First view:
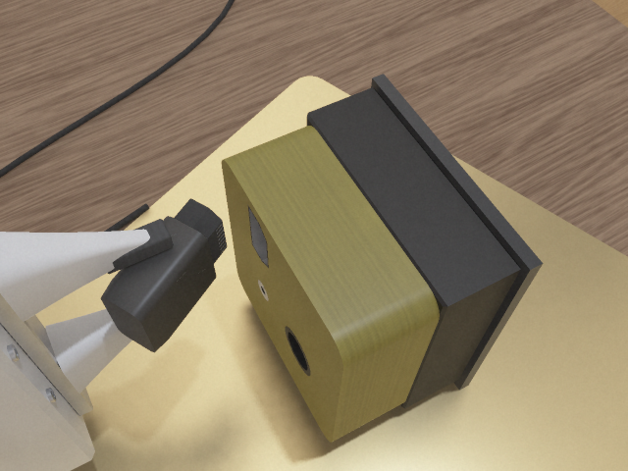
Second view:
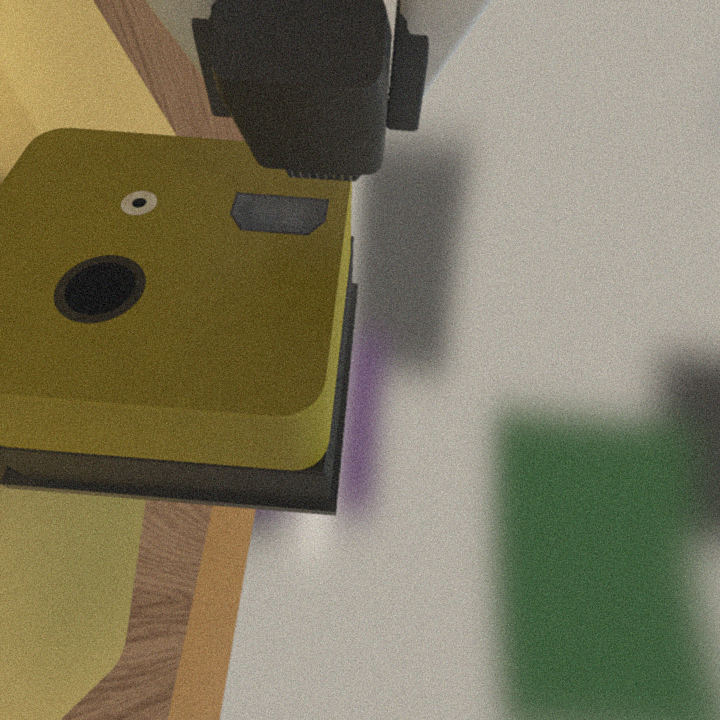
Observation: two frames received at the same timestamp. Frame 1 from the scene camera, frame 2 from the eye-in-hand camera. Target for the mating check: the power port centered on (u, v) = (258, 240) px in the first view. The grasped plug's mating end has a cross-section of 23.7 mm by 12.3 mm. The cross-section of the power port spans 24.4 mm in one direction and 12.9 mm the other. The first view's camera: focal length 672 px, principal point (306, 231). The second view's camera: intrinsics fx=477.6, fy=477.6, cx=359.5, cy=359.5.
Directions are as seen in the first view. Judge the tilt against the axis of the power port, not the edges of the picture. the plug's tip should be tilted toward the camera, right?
yes

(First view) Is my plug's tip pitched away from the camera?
Yes.

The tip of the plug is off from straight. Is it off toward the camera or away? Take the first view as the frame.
away

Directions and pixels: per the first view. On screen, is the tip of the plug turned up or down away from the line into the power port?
up

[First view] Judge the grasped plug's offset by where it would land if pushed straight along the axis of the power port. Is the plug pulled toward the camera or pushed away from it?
pulled

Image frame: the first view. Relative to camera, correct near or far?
Far

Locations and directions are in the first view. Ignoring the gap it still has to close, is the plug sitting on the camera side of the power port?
Yes

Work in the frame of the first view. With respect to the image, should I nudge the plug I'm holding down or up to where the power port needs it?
down
